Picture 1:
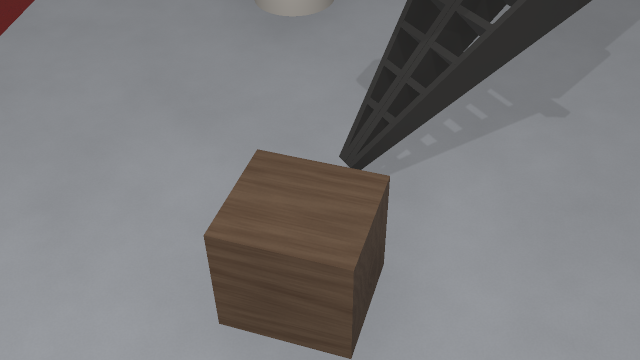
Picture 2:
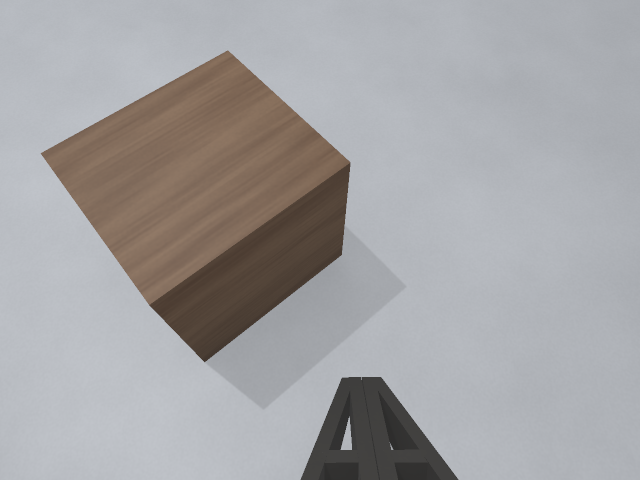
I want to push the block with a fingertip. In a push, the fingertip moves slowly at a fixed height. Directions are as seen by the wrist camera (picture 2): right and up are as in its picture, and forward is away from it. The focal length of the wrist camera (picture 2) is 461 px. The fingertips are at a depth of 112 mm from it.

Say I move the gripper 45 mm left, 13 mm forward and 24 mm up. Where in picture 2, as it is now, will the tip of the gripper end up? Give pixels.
[190, 282]

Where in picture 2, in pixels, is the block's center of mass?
[215, 212]

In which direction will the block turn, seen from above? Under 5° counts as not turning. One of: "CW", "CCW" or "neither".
CW
